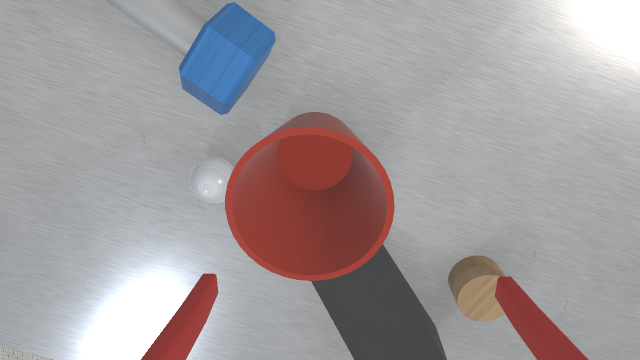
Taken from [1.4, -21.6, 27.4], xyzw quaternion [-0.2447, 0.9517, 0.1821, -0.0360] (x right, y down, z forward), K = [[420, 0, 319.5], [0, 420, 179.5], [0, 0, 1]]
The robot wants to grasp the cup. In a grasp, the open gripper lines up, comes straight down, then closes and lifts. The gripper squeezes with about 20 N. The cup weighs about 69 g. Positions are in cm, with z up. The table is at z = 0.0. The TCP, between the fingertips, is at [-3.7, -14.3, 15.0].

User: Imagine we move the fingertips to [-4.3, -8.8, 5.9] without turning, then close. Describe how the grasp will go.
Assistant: The fingers miss it, and close on air.

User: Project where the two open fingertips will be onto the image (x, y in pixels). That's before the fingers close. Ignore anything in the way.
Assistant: [227, 265] and [391, 267]

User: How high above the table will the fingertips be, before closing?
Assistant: 5.9 cm
